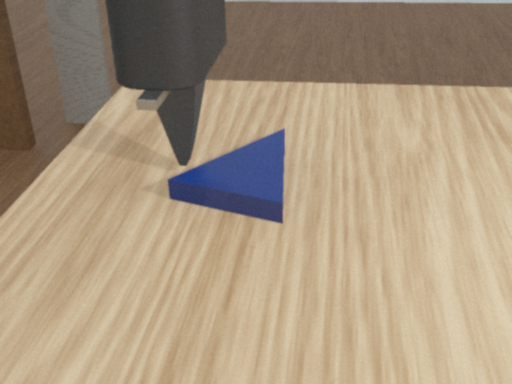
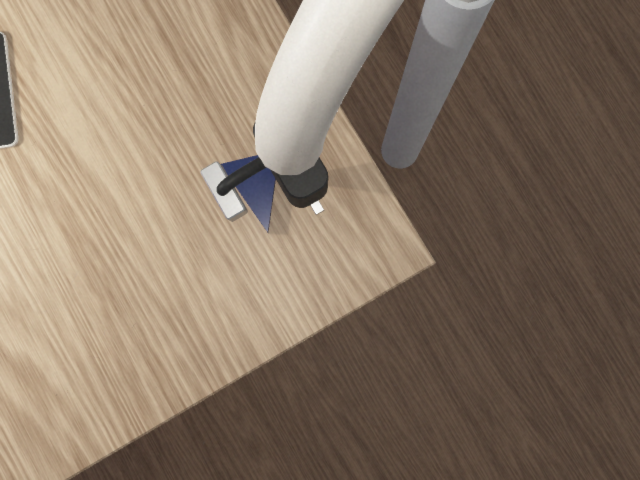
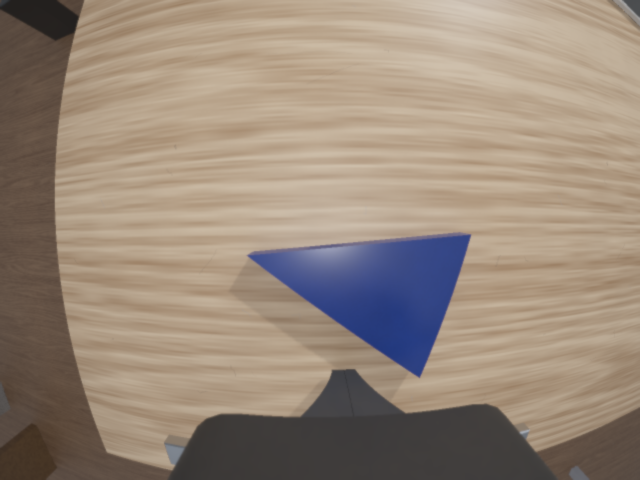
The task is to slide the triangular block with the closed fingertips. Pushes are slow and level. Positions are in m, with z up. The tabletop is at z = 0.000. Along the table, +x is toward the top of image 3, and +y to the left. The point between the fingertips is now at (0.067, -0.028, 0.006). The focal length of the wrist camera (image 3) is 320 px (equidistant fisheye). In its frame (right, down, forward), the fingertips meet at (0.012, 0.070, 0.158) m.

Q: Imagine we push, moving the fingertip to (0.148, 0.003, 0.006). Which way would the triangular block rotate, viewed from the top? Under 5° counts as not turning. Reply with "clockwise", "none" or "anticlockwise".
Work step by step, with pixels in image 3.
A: The push goes from (343, 372) to (281, 217).
In image 3, it goes mostly up.
The center of mass is at (382, 290).
The push's line passes left of the center of mass.
Pushing up, left of the center of mass, turns it clockwise.
Answer: clockwise
